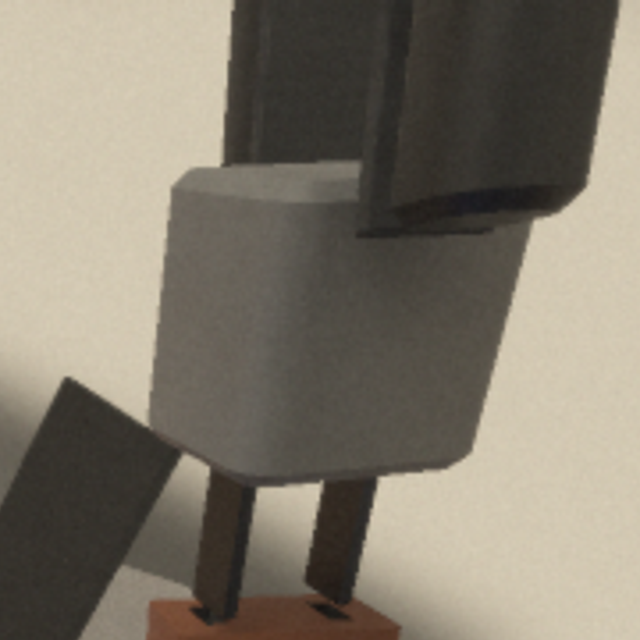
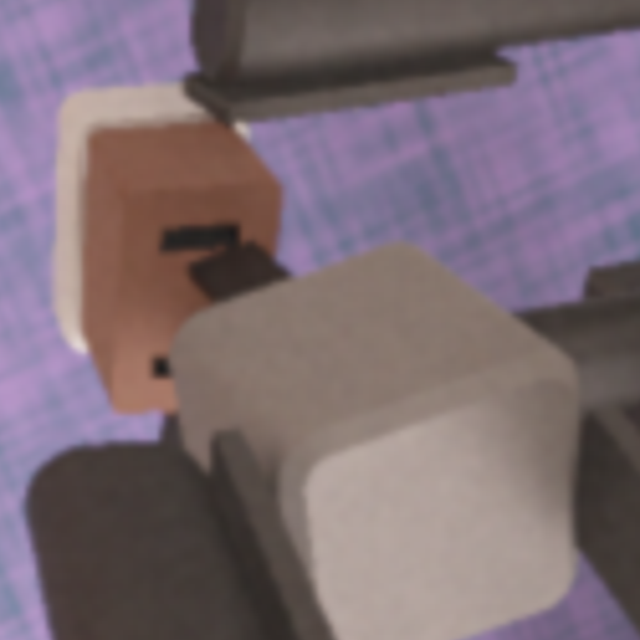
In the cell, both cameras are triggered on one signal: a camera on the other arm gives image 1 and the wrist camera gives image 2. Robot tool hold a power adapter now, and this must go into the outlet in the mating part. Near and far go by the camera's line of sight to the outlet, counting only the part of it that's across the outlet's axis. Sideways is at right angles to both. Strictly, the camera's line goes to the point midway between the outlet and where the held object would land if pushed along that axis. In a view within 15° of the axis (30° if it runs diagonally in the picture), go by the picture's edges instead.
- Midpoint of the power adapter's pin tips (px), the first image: (270, 602)
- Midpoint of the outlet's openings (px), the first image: (268, 613)
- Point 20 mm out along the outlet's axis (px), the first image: (292, 410)
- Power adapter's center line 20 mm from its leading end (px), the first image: (307, 396)
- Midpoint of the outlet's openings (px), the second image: (194, 303)
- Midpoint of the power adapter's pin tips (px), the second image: (228, 318)
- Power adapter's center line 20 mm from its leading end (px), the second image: (329, 420)
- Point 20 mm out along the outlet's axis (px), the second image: (256, 408)
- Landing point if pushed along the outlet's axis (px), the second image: (223, 310)
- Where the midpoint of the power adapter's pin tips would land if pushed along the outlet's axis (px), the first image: (268, 620)
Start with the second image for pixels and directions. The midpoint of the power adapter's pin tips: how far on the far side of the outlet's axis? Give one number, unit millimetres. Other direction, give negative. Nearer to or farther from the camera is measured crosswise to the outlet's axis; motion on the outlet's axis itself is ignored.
2.2
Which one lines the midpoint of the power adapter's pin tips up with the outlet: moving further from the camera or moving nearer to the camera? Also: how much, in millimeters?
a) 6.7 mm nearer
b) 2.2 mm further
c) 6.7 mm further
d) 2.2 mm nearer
d
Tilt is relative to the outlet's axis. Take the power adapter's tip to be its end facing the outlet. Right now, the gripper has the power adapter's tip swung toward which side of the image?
Left
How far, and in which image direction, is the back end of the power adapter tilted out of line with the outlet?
7° to the right
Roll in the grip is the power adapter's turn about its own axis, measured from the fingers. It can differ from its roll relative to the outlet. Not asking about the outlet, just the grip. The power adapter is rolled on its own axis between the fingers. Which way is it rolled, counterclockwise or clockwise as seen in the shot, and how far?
Counterclockwise, 13°
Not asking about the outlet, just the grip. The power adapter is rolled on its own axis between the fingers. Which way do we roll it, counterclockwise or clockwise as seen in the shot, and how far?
Clockwise, 13°
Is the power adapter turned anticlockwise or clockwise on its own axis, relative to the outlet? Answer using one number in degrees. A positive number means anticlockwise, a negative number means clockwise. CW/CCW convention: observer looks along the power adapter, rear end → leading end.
13
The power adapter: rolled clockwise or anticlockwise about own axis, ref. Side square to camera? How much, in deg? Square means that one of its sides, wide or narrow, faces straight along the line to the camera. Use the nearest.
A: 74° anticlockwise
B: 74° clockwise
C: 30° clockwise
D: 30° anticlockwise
C
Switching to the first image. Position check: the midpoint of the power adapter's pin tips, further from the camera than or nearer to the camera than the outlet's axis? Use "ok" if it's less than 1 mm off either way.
Nearer
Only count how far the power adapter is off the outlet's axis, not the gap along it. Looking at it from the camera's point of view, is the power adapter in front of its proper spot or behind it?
front
